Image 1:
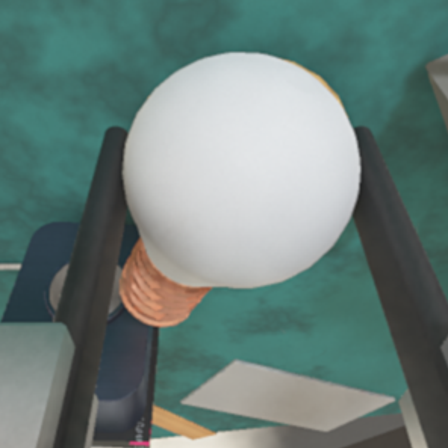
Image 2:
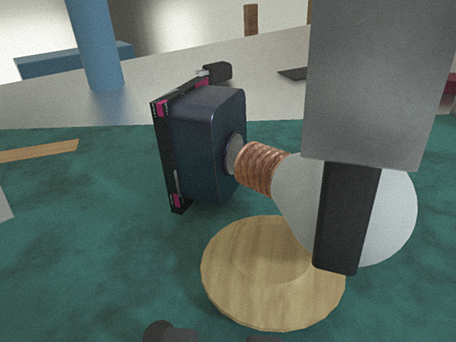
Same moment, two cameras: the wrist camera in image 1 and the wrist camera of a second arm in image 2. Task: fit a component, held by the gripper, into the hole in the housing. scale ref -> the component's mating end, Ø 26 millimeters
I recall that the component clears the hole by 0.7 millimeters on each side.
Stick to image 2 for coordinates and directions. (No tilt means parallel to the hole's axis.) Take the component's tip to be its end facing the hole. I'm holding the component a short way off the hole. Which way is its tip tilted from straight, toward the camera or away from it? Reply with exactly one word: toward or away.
away
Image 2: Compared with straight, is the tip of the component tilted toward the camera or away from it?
The tip is tilted 17° away from the camera.
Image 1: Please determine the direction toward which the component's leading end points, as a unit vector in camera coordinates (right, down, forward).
[-0.41, 0.66, 0.63]
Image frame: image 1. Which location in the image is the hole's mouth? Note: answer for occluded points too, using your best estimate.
(88, 287)
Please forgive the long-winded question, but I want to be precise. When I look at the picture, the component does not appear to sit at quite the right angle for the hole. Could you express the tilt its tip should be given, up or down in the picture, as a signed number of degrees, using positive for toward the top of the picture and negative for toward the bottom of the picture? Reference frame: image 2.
-10°
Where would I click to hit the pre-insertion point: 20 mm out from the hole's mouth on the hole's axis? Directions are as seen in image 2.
(263, 159)
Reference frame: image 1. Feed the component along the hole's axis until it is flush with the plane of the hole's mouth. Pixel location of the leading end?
(156, 321)
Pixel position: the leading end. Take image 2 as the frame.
(248, 162)
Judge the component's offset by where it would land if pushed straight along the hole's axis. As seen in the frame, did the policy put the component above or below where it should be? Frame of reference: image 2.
Below
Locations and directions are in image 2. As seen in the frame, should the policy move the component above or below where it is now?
Above
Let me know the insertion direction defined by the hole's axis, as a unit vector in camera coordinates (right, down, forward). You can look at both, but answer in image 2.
[-0.90, -0.18, 0.39]
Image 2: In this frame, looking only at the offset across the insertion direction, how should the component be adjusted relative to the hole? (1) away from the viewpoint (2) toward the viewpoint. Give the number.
1
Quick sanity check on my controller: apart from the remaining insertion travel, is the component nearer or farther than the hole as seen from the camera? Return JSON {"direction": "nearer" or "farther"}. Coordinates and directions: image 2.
{"direction": "nearer"}
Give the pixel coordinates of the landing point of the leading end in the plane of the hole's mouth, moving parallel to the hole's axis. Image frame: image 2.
(216, 156)
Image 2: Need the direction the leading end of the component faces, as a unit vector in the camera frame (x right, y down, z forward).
[-0.71, -0.33, 0.62]
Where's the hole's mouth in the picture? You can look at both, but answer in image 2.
(235, 154)
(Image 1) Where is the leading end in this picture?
(156, 289)
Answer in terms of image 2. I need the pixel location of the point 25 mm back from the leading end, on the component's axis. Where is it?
(284, 177)
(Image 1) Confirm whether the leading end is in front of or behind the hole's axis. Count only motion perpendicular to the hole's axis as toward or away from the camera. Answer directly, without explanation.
In front
